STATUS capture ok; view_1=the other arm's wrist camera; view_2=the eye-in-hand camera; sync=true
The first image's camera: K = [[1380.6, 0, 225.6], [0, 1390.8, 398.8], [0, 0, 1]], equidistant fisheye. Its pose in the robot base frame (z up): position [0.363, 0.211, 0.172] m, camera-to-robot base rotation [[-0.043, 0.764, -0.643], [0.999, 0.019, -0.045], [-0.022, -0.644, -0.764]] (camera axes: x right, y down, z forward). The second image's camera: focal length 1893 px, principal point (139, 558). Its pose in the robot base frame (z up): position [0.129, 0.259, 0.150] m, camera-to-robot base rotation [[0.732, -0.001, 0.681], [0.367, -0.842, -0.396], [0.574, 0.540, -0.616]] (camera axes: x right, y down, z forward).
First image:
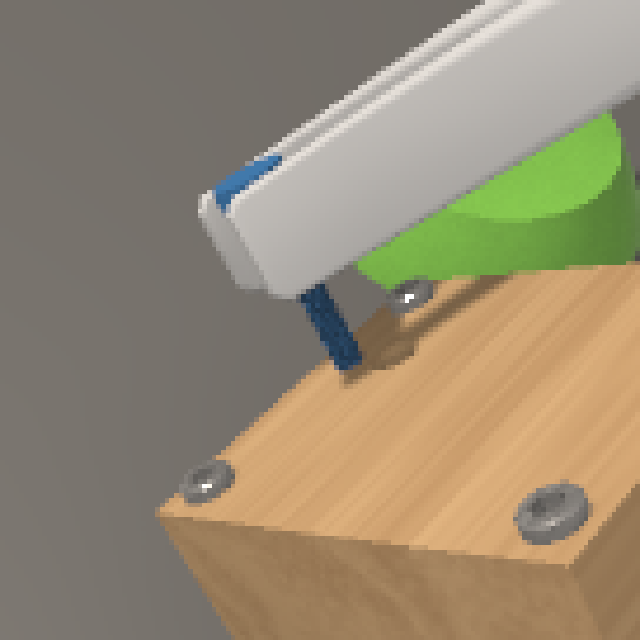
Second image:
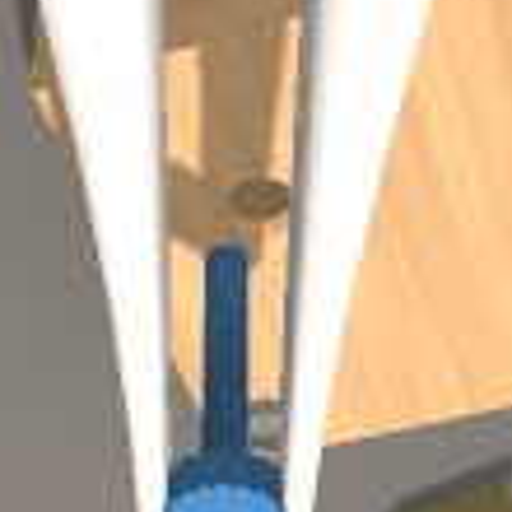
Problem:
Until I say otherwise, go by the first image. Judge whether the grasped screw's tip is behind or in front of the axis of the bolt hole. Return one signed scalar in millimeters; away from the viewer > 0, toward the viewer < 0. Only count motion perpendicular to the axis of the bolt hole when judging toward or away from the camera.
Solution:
1
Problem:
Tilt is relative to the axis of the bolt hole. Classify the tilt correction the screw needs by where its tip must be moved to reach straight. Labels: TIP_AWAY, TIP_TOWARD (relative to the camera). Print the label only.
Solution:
TIP_AWAY
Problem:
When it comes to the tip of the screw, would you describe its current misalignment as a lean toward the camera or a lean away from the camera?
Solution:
Toward
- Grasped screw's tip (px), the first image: (351, 363)
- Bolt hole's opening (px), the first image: (395, 354)
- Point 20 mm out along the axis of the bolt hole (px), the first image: (324, 218)
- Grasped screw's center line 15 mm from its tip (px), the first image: (295, 263)
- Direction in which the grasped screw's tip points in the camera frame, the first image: [0.48, 0.82, 0.31]
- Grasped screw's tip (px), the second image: (227, 258)
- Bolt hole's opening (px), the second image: (262, 207)
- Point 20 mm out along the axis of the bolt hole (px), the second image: (272, 391)
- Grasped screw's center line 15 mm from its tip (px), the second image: (225, 393)
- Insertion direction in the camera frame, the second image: [0.00, -0.83, 0.56]
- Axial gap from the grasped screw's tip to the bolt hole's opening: 1 mm
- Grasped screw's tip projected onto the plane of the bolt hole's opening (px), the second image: (226, 248)
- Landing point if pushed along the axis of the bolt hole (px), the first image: (355, 371)
